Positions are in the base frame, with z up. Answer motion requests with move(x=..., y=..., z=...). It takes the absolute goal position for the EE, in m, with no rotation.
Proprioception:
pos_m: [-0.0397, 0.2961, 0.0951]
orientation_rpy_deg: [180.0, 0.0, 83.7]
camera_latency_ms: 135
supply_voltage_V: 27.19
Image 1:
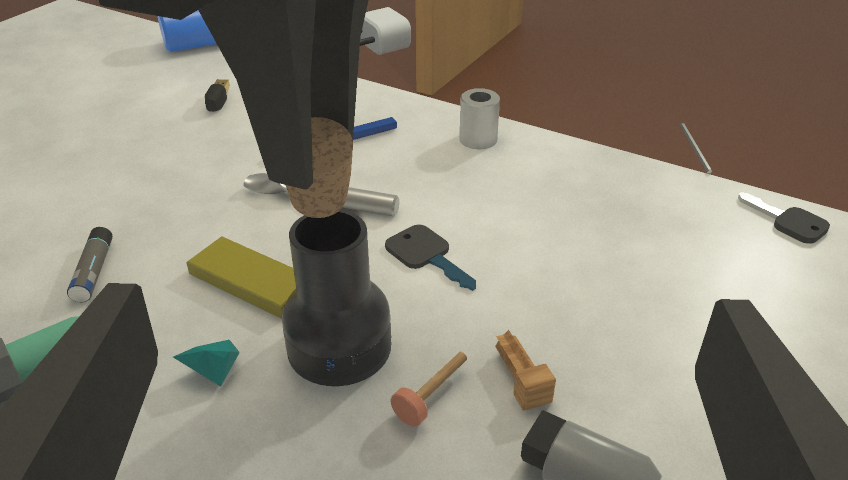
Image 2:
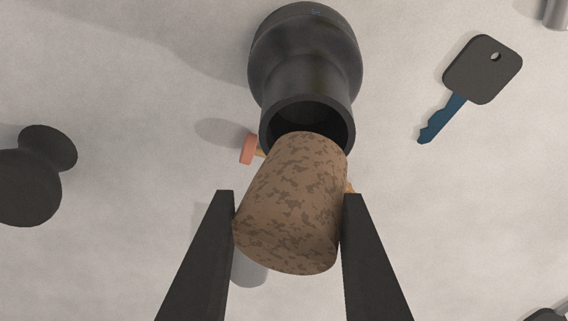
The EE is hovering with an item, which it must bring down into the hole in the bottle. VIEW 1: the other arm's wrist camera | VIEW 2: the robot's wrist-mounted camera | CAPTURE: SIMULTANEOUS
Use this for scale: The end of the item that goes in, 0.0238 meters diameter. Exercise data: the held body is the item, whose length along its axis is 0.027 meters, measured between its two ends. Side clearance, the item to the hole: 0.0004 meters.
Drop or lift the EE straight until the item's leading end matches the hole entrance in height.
move(x=-0.0397, y=0.2961, z=0.0797)
